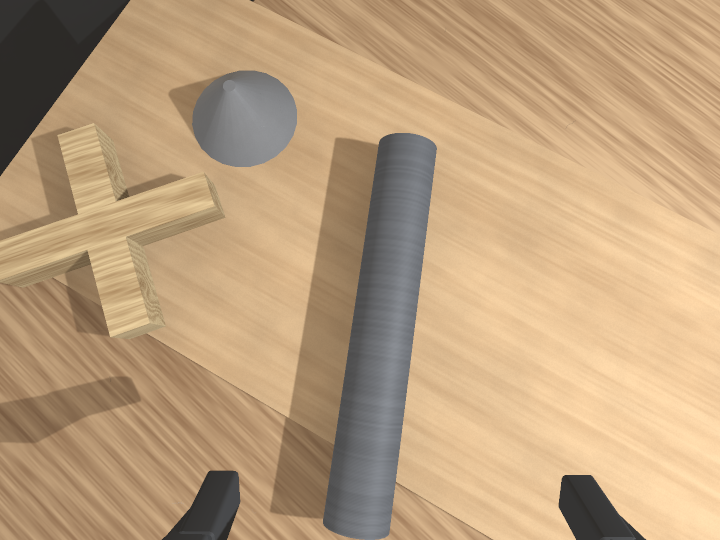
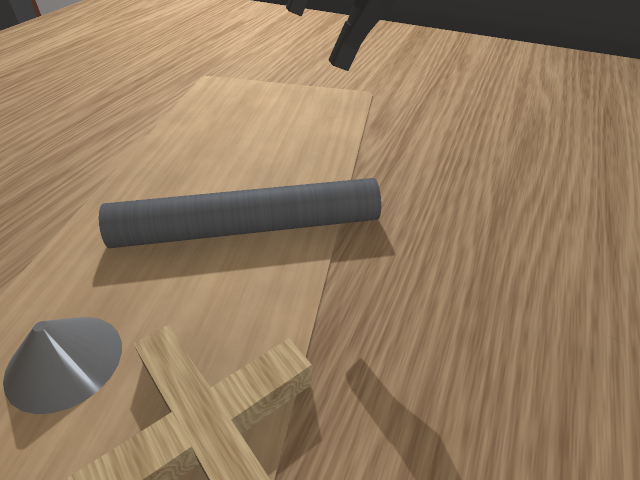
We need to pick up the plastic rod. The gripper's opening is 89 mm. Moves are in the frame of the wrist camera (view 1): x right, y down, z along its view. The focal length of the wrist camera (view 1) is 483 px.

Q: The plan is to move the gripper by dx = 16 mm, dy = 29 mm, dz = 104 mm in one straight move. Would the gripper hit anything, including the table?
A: No.

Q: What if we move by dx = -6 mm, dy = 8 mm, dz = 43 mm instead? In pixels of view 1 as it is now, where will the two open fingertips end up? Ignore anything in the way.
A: (251, 456) and (493, 459)

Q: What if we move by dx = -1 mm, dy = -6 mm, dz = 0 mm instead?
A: (235, 464) and (554, 468)

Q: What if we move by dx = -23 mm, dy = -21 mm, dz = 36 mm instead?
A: (200, 383) and (451, 385)

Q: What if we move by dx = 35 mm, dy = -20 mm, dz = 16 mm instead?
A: (365, 402) and (652, 405)

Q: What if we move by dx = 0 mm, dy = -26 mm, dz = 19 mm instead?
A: (255, 377) and (534, 379)

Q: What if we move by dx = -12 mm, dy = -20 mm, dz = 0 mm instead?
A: (195, 416) and (513, 420)

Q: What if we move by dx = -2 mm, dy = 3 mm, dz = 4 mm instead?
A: (237, 491) and (547, 495)
